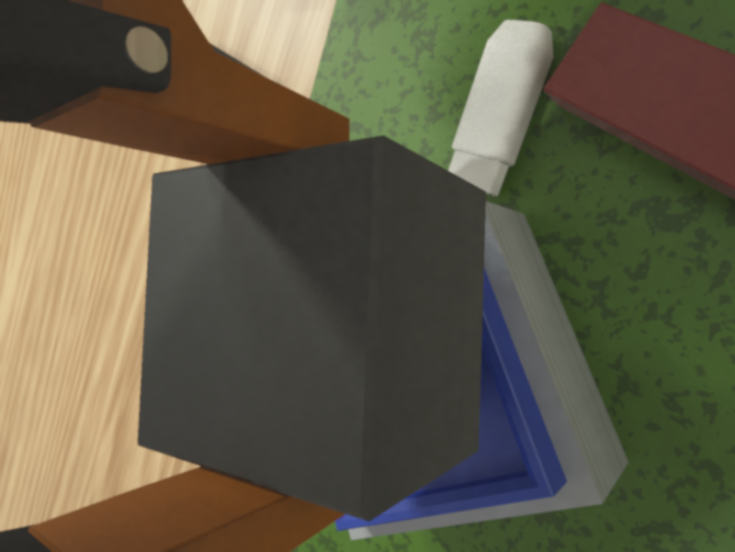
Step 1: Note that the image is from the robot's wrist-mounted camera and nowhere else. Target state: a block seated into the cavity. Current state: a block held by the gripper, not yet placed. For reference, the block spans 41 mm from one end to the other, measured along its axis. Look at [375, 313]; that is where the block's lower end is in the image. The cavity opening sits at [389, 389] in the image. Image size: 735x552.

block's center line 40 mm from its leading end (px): [240, 315]
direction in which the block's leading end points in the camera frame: [0.55, 0.05, 0.84]
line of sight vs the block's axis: 32°
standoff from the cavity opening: 12.8 mm
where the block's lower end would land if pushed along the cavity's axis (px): [405, 311]
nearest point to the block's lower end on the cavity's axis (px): [358, 398]

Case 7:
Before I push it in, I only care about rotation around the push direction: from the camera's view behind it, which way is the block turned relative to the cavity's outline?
Clockwise

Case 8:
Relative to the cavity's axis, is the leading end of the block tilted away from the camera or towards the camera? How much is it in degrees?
away, 3°

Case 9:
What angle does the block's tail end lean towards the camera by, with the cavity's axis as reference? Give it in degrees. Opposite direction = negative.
3

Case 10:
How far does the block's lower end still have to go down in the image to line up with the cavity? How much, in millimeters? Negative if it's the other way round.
17.9

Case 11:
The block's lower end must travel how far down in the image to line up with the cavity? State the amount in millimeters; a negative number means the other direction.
17.9

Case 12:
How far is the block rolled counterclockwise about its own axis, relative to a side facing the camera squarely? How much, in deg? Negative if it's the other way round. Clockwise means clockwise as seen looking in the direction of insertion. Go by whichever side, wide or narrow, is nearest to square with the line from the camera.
-4

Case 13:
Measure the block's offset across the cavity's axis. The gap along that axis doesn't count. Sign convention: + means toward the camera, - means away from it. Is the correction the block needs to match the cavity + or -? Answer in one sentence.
The correction is -.

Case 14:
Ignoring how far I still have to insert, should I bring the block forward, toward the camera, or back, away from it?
I should bring it back.

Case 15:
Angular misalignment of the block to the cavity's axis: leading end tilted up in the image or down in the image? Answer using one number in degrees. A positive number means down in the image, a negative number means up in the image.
1

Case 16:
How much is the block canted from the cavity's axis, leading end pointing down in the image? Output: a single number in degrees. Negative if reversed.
1
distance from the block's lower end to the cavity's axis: 20.1 mm
